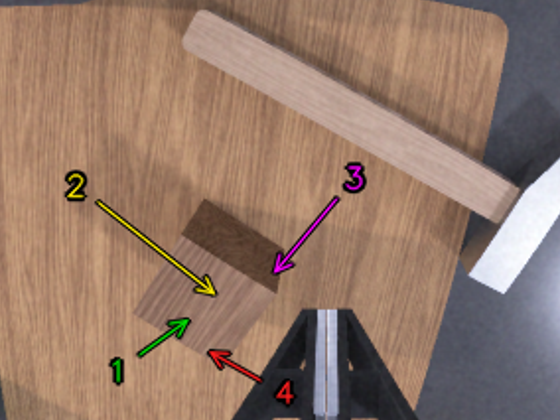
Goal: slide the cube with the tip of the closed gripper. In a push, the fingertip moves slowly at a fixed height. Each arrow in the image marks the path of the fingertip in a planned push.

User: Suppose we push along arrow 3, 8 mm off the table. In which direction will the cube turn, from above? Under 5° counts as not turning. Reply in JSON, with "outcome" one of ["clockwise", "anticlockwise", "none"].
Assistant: {"outcome": "clockwise"}
